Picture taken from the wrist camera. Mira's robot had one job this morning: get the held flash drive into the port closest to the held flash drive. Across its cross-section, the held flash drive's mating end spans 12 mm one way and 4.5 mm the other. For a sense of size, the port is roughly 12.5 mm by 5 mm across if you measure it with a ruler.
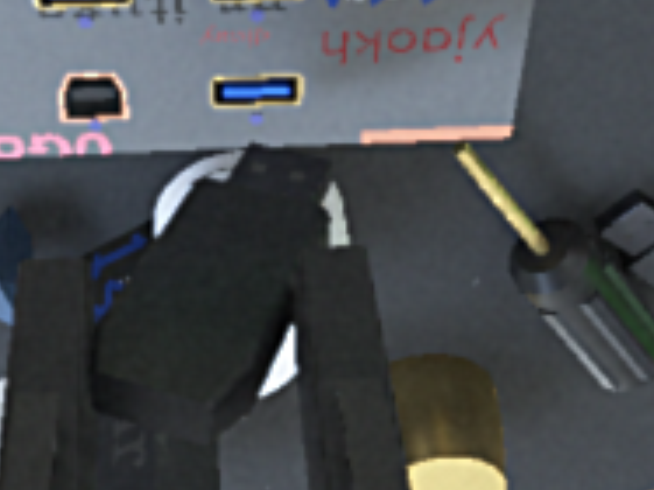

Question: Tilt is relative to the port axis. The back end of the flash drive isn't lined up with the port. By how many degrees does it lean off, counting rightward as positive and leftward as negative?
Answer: -22.1°
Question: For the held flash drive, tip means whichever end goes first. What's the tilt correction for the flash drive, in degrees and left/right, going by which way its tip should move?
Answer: 22.1° left
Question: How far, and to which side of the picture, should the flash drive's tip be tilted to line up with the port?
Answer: 22.1° to the left
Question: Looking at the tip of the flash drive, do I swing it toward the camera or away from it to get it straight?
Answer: Toward
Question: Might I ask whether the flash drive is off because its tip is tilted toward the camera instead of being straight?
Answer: No
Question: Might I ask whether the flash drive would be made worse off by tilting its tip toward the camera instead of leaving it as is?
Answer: No
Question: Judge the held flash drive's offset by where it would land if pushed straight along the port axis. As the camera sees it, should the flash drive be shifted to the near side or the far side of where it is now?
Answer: the near side
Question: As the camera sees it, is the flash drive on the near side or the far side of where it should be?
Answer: the far side
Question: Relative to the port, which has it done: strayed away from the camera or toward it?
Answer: away
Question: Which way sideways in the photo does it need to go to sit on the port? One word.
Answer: left
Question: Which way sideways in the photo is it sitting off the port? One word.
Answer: right
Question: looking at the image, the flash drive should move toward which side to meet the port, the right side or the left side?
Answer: the left side
